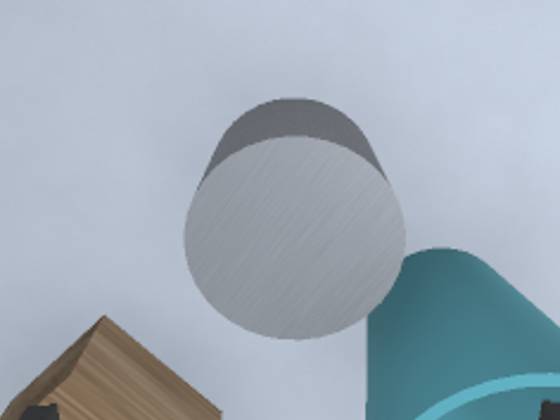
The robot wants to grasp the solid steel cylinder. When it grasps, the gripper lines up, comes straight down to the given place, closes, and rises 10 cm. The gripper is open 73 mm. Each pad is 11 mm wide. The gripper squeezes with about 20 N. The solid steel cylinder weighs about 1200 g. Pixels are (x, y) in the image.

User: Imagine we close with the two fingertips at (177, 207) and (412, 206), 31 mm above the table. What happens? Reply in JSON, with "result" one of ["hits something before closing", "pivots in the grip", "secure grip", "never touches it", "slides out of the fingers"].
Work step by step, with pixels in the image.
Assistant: Way in: clear.
The fingers overlap it by 25 mm from their tips.
Width at the pads: 59 mm
Once gripped, the pads press on it head-on.
Weight: about 1200 g
Center of mass: (294, 208), 2 mm horizontally from the middle of where it's gripped
The pads can hold that.
Answer: {"result": "secure grip"}
